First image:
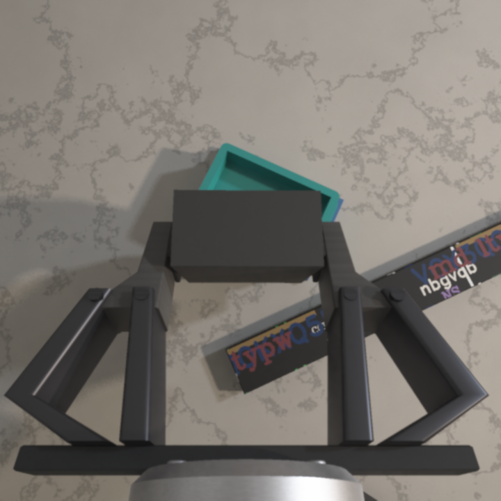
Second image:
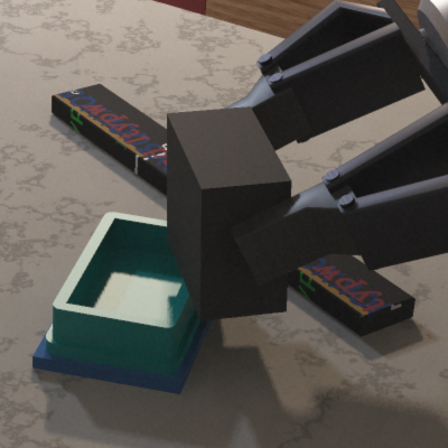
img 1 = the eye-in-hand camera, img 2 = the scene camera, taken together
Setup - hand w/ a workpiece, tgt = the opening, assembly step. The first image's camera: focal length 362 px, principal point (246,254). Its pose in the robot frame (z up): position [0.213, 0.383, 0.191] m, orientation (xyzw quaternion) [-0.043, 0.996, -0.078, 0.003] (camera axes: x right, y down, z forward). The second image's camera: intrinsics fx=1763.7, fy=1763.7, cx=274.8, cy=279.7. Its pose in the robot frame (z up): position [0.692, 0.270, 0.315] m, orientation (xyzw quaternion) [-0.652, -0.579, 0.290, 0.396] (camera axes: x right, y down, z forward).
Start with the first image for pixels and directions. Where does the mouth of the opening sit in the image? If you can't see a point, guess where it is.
(265,201)
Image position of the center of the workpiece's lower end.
(245,254)
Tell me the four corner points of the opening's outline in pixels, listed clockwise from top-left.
(227,150), (331,197), (305,254), (199,205)
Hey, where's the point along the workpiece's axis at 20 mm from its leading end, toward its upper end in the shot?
(246,244)
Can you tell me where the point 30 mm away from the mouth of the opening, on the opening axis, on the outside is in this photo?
(269,179)
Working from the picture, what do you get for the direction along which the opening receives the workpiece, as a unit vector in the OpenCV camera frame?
[0.00, 0.16, 0.99]
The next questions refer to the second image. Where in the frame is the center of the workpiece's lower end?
(224,274)
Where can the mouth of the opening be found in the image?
(138,266)
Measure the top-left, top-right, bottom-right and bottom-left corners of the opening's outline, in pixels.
(114,217), (205,233), (164,320), (65,303)
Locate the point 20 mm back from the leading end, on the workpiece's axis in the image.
(225,219)
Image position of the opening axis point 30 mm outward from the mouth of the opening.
(142,184)
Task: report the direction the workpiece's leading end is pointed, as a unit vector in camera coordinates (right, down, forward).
[-0.03, 0.86, 0.51]
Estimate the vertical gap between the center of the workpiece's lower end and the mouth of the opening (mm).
1.3
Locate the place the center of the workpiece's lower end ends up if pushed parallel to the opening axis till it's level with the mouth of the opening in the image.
(224,277)
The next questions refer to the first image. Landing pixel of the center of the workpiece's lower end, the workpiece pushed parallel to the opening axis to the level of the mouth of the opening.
(245,254)
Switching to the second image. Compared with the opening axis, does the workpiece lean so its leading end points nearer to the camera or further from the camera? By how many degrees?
1° nearer
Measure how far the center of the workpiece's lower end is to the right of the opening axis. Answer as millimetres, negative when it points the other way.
+27.7
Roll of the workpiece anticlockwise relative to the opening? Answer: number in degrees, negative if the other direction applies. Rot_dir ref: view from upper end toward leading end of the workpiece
+25
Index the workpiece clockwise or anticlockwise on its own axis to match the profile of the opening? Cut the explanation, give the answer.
clockwise
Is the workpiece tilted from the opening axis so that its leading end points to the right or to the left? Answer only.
right
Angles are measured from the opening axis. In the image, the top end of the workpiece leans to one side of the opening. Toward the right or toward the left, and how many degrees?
Toward the left, 3°
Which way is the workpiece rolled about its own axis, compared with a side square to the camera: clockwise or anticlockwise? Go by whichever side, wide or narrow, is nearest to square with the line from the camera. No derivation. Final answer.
anticlockwise
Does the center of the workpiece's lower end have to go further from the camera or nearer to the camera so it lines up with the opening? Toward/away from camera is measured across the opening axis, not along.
further
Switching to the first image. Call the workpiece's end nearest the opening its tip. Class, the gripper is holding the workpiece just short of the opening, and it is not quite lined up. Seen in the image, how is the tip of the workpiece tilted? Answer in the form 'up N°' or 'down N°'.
down 3°
